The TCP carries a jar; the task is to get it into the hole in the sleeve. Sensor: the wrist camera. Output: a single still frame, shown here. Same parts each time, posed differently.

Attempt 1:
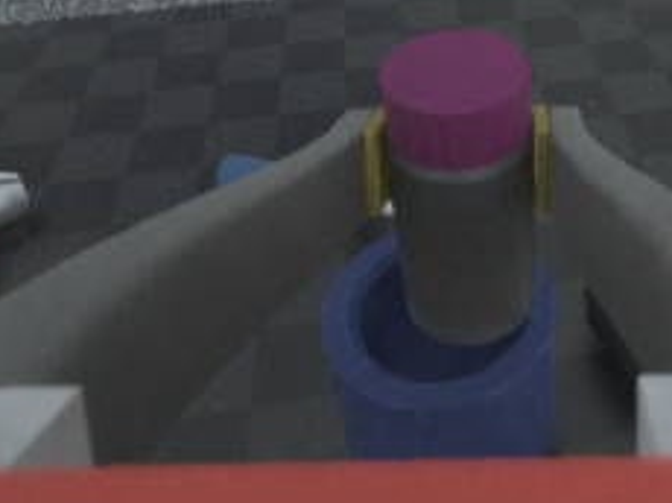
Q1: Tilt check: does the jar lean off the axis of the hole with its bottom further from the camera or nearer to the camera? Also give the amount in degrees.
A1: 0°
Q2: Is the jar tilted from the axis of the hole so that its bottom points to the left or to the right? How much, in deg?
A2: 0°
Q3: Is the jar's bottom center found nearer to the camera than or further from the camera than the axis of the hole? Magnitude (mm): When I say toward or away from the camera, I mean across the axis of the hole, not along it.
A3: 1.6 mm nearer
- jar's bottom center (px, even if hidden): x=471, y=297
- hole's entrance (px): x=439, y=304

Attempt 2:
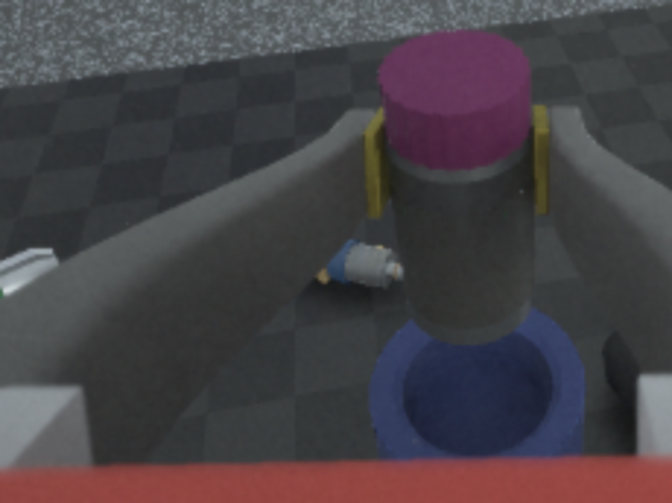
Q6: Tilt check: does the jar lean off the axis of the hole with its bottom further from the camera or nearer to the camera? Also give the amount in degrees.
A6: 0°
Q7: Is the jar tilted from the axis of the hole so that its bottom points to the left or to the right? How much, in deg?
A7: 0°
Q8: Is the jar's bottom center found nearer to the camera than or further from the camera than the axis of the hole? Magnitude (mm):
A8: 0.0 mm
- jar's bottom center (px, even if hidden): x=471, y=297
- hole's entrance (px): x=477, y=380

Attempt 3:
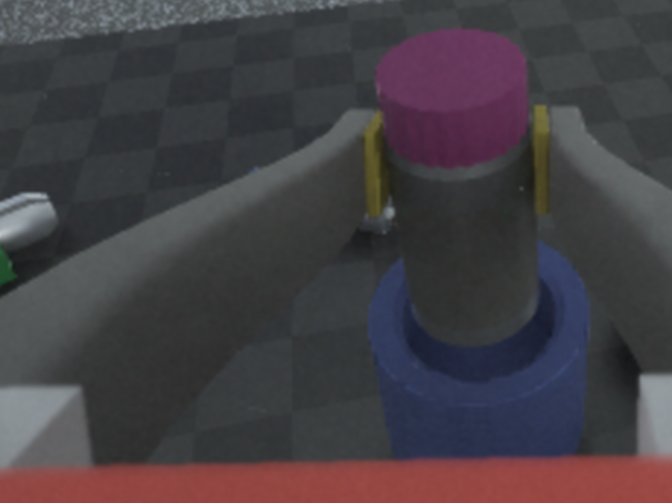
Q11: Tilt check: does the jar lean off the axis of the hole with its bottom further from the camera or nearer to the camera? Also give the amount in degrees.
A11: 1° nearer
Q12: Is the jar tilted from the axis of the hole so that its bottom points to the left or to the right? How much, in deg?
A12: 1° right
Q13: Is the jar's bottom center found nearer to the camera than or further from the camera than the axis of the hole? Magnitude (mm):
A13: 8.0 mm nearer
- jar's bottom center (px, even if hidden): x=476, y=299
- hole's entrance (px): x=479, y=307

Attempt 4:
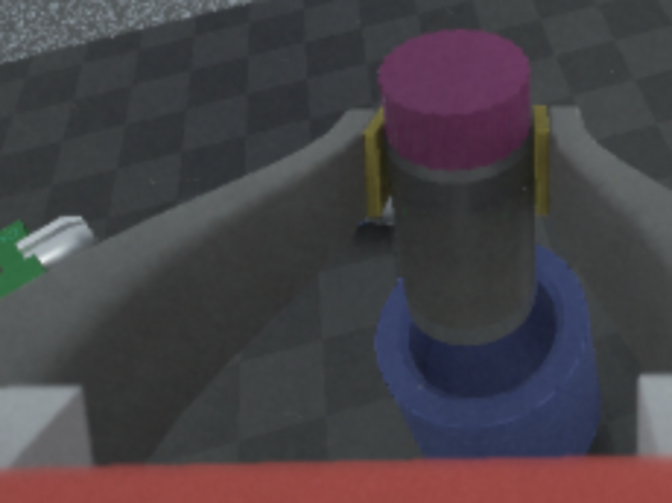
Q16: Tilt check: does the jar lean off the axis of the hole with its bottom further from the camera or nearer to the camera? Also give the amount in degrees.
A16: 5° nearer
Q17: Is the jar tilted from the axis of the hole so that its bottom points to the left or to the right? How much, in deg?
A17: 9° left
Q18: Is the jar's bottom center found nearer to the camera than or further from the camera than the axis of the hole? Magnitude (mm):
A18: 6.1 mm nearer
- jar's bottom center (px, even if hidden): x=471, y=297
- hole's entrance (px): x=480, y=321

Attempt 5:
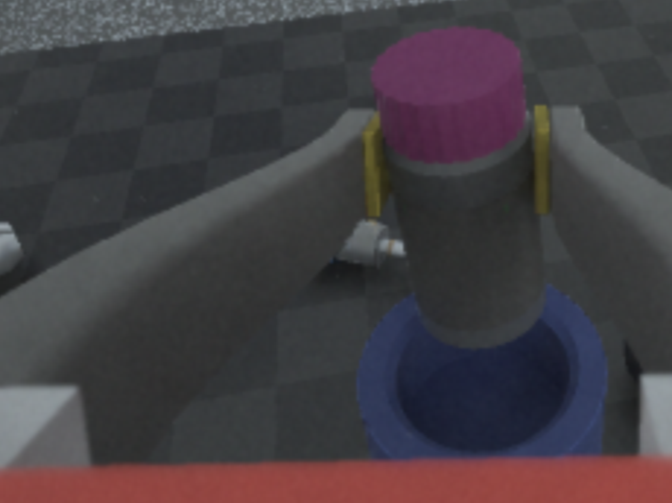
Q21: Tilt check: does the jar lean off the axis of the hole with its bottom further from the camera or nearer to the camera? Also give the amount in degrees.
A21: 3° nearer
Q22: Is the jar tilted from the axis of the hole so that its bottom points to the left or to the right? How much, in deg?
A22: 4° right
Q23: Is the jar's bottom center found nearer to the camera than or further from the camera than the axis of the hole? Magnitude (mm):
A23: 12.2 mm further
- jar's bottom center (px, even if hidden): x=482, y=302
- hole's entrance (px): x=482, y=365

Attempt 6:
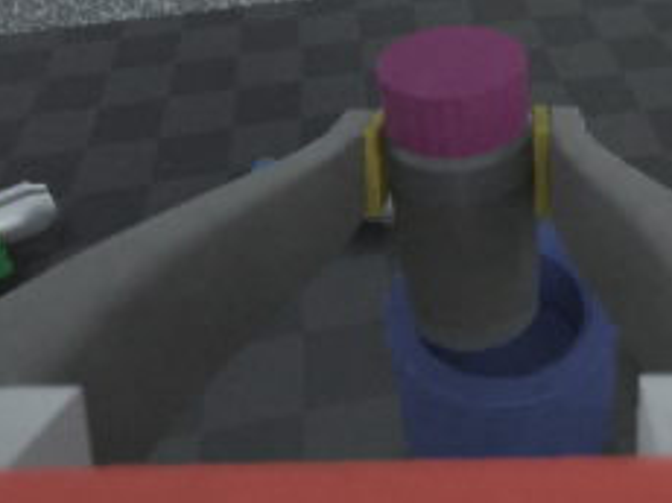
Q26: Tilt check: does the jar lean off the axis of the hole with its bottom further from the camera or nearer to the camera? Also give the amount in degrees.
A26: 5° nearer
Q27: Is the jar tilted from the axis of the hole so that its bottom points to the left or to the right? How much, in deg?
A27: 1° right
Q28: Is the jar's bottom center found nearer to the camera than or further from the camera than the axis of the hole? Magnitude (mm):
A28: 3.6 mm nearer
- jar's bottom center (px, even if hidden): x=474, y=306
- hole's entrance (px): x=502, y=301

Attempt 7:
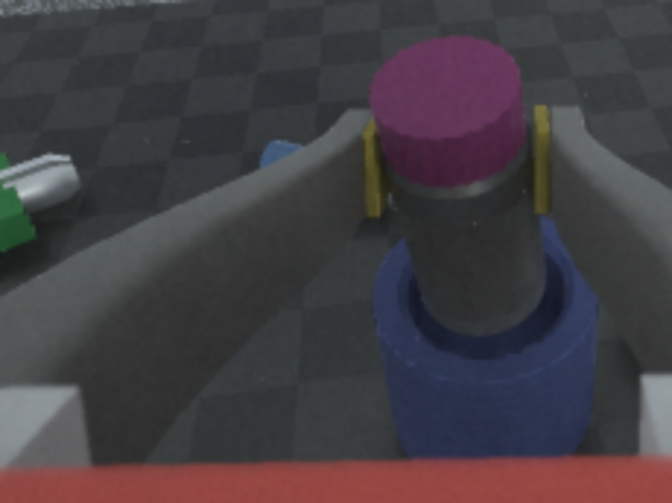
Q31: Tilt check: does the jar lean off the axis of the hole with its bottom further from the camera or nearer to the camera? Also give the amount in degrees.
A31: 6° further
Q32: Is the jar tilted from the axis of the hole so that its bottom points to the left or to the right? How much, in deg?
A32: 5° right
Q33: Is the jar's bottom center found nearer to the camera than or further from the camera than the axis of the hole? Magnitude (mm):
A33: 2.5 mm nearer
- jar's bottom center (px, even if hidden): x=484, y=284
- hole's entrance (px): x=486, y=284

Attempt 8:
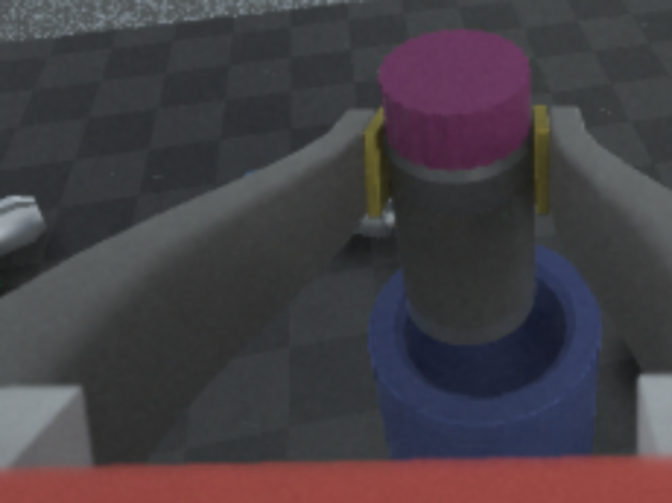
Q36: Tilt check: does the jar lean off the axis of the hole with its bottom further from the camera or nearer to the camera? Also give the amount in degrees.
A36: 0°
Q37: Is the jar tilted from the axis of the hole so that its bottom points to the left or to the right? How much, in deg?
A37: 0°
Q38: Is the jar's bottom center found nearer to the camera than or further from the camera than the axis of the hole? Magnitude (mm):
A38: 1.0 mm further
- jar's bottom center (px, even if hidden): x=471, y=297
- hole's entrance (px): x=484, y=318
